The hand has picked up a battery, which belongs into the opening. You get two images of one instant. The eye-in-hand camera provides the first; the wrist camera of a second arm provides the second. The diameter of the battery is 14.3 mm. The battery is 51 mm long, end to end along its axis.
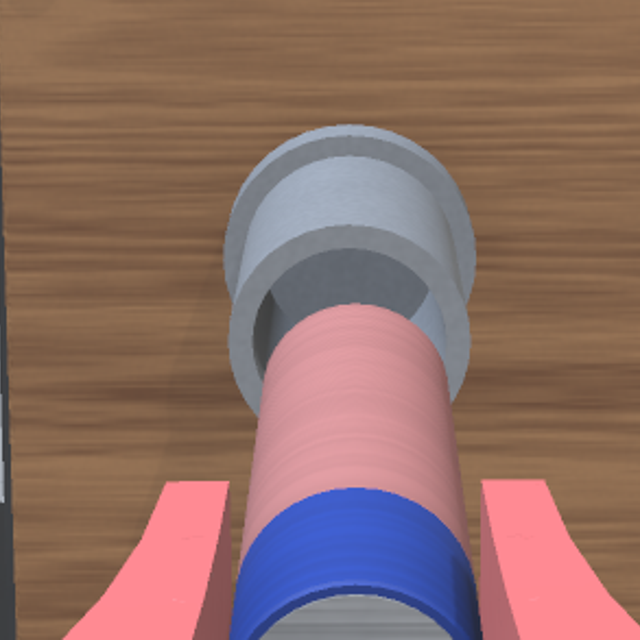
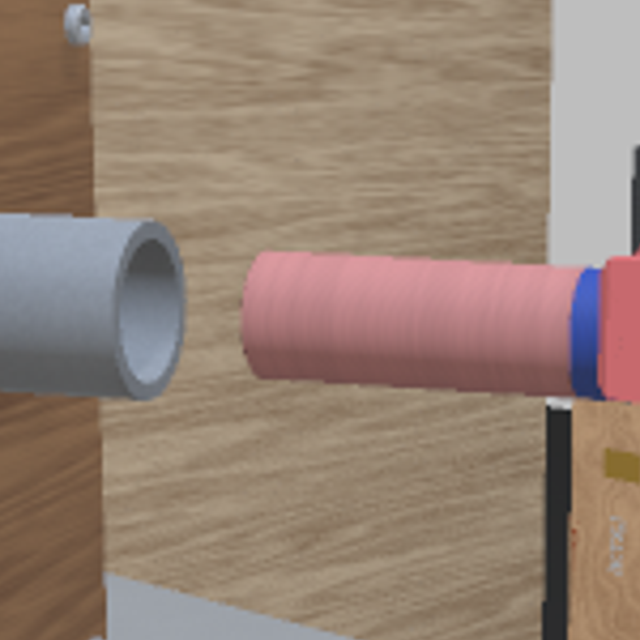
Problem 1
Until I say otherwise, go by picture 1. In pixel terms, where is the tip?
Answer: [355, 391]

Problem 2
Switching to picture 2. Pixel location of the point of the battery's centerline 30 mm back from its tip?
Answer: [522, 329]

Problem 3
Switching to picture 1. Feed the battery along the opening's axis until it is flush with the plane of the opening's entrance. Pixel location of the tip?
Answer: [355, 339]

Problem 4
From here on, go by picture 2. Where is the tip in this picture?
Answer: [262, 314]

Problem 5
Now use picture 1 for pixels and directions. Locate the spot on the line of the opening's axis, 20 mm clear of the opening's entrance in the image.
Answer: [349, 426]

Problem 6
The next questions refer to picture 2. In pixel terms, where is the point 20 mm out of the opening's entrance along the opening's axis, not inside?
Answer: [320, 320]

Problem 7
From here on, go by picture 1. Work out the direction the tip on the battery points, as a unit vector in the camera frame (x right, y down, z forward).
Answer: [0.00, -0.15, 0.99]

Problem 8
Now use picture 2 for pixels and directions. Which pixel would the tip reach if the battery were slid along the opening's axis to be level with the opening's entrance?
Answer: [152, 308]

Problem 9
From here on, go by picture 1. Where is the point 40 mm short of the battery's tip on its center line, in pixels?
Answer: [356, 625]

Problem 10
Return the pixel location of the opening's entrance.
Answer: [349, 342]

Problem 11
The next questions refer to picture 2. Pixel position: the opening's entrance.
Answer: [150, 311]

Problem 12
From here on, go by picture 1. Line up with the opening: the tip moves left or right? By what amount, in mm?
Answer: 0 mm

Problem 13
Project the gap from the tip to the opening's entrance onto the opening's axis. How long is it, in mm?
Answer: 13 mm

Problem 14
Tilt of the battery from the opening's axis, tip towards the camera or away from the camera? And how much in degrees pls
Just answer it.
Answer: 0 deg

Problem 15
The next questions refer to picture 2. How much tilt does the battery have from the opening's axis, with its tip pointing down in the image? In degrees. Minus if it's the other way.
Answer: 0
